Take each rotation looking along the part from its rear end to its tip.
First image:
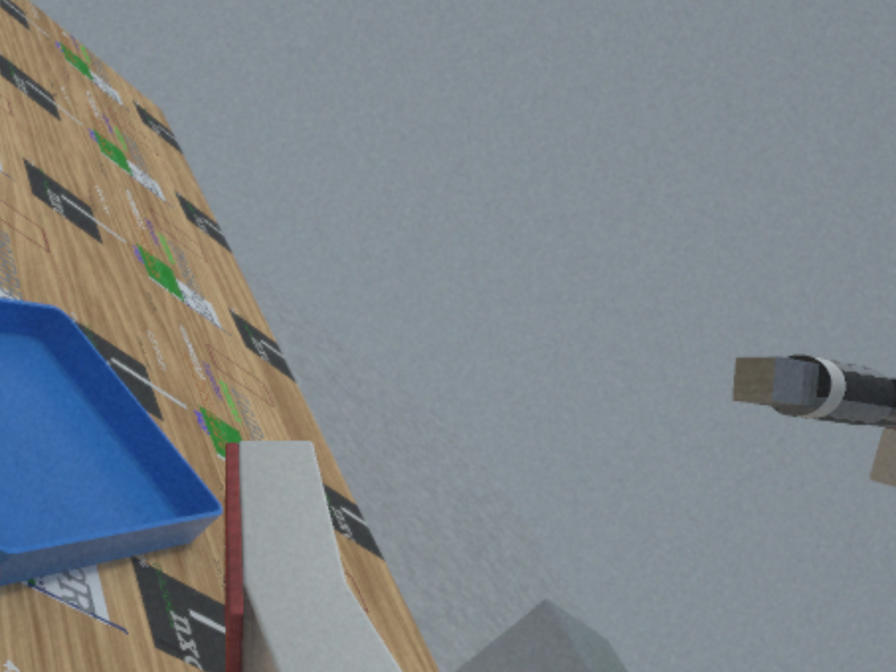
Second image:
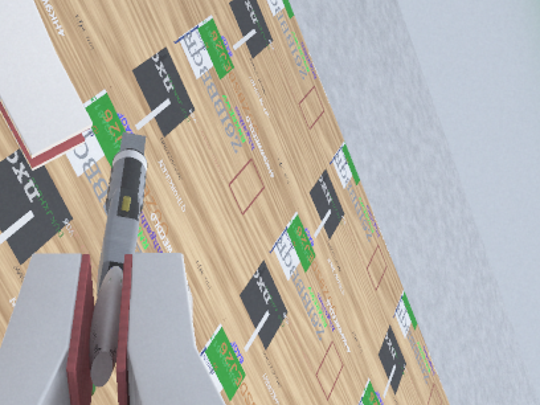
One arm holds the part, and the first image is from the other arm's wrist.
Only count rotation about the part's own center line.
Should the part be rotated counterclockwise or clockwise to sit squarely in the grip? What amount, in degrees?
counterclockwise, 11 deg
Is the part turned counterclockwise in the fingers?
no
